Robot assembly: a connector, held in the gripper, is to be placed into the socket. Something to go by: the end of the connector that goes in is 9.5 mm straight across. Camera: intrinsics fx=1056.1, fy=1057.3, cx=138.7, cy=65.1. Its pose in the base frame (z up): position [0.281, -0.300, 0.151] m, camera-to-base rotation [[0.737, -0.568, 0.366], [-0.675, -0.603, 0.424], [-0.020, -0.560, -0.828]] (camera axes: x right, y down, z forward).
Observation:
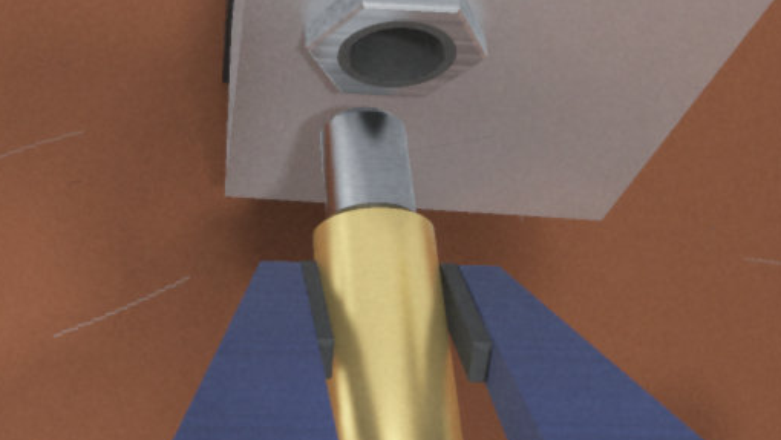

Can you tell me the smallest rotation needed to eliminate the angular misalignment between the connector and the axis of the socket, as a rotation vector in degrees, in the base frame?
[0, 0, -3]

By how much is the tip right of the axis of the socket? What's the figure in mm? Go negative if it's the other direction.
-4.1

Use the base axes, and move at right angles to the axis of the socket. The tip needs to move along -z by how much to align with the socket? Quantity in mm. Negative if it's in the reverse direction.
-10.4

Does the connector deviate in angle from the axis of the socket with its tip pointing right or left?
left

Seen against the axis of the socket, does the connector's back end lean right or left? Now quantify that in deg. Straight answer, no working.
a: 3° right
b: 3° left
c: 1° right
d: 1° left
a

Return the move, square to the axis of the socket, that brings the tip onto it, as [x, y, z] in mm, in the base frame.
[1.5, -1.6, 10.4]

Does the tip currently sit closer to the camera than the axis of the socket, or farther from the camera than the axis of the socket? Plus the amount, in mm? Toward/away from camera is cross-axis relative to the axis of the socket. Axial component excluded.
farther, 9.8 mm

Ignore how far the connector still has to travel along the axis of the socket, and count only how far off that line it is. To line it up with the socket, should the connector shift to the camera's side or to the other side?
the camera's side

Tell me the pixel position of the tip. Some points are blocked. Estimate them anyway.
(361, 122)

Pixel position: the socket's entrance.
(396, 55)

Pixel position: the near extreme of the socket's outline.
(395, 27)

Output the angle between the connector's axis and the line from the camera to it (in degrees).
59°

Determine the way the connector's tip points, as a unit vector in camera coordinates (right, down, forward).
[0.03, -0.83, 0.56]

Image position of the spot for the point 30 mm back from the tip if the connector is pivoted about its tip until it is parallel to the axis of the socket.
(371, 383)

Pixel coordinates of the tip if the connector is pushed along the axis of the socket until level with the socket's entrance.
(360, 105)

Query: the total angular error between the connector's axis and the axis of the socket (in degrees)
3°
